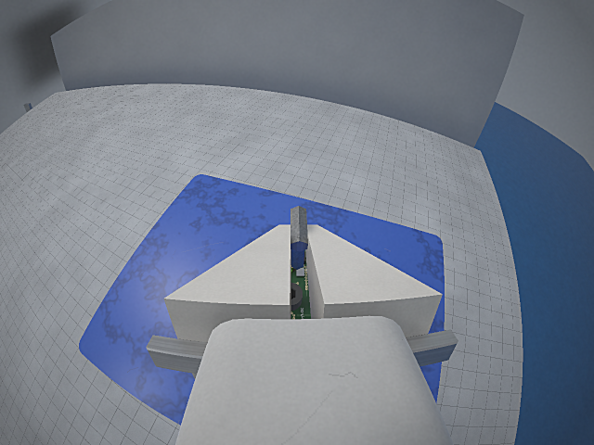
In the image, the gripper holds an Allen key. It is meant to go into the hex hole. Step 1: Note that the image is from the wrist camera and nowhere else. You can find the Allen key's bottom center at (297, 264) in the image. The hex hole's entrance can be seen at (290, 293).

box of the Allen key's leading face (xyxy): [292, 259, 302, 269]
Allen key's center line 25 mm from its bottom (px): (297, 242)
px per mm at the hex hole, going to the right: 1.4
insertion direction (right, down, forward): [-0.05, 0.64, 0.76]
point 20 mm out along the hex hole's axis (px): (290, 281)
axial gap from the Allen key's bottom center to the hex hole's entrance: 25.4 mm
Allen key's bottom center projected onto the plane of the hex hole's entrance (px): (295, 281)
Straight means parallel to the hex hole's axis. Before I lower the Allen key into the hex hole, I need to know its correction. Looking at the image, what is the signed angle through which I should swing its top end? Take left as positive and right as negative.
-2°
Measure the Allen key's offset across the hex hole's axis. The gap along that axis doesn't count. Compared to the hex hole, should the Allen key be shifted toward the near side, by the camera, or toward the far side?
Toward the near side, 9.8 mm.
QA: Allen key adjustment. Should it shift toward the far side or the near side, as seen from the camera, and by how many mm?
Near side, 9.8 mm
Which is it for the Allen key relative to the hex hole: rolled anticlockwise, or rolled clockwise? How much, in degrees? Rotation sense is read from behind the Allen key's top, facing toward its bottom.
0 degrees
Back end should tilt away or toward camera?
away
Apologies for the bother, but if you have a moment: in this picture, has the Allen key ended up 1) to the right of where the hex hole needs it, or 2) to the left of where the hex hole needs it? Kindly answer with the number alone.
1
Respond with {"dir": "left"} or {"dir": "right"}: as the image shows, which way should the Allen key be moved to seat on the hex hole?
{"dir": "left"}
